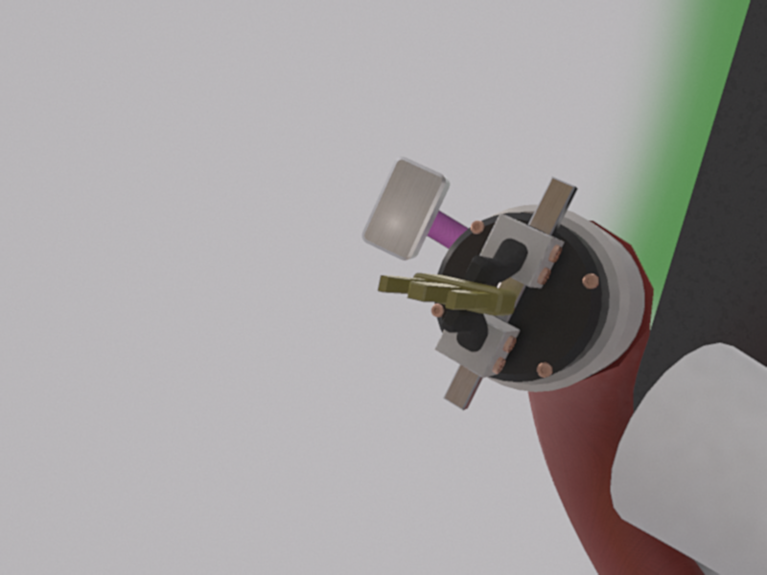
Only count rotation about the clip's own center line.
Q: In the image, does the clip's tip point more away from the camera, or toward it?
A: Toward
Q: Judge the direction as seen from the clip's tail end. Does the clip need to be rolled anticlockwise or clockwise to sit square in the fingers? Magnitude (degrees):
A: Anticlockwise, 15 degrees
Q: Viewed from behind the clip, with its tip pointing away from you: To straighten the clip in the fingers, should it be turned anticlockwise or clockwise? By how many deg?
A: Anticlockwise, 15 degrees
